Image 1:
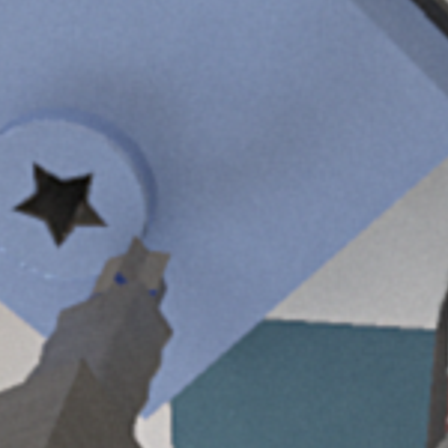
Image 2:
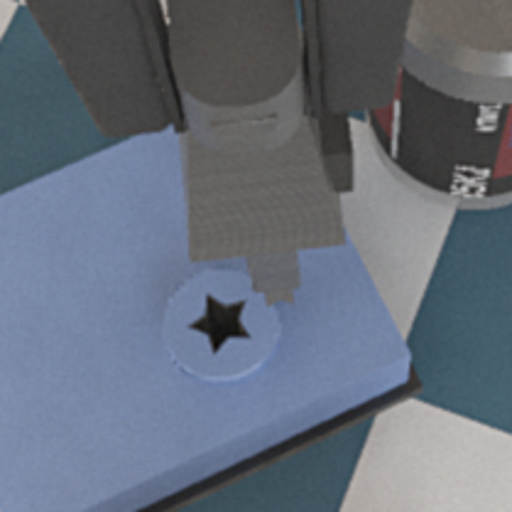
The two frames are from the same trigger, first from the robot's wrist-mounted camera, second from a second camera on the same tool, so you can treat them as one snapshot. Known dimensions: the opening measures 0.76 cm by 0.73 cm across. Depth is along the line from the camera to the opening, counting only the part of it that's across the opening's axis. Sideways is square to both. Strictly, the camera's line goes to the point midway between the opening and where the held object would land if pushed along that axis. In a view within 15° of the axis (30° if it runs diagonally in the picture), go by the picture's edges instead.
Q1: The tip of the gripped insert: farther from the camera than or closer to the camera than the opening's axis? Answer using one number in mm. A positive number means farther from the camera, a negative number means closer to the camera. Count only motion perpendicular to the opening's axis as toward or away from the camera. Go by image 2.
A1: +2.6

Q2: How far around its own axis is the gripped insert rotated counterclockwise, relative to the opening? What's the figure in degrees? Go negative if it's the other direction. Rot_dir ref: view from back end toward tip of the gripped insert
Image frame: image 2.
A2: -19.1

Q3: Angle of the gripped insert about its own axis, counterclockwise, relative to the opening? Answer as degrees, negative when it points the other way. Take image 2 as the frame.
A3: -19.1
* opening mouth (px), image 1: (61, 204)
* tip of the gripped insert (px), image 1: (142, 264)
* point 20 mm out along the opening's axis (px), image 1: (0, 308)
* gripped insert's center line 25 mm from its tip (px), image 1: (79, 406)
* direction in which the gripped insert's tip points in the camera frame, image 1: [0.00, -0.50, 0.86]
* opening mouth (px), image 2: (221, 322)
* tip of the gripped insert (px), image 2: (279, 288)
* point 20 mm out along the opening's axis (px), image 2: (204, 272)
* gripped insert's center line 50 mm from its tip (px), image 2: (250, 125)
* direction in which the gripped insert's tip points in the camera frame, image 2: [0.00, 0.30, 0.95]
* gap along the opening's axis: 0.2 mm
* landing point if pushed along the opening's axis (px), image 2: (279, 289)
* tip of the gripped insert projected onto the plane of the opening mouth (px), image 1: (142, 263)

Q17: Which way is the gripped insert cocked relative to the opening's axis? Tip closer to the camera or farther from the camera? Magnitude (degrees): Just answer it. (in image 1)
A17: 0.0 degrees

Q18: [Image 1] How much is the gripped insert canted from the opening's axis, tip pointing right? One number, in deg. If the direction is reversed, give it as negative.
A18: 0.0
